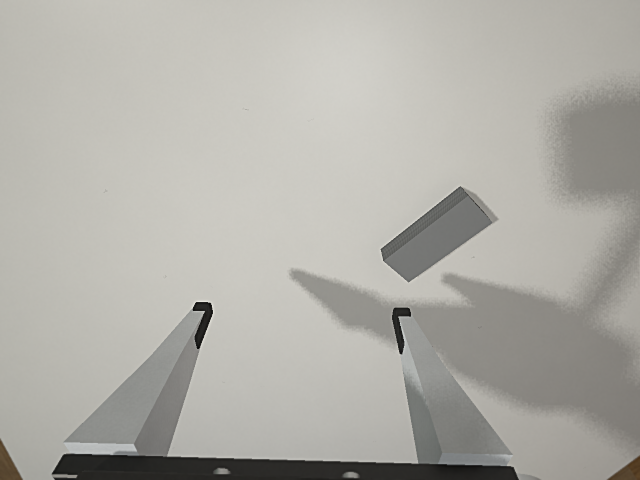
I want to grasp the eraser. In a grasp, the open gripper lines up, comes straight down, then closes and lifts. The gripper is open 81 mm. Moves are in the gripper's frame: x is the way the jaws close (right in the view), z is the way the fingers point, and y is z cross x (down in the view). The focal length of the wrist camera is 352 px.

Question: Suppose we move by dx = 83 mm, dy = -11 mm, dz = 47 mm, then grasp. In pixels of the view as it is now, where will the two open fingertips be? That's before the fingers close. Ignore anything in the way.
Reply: (385, 235) and (533, 239)

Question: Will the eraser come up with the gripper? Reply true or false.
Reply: true

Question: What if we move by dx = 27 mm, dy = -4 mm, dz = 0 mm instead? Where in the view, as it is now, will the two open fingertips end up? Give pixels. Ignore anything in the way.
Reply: (270, 302) and (453, 307)

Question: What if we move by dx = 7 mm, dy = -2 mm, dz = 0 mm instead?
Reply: (228, 304) and (409, 309)
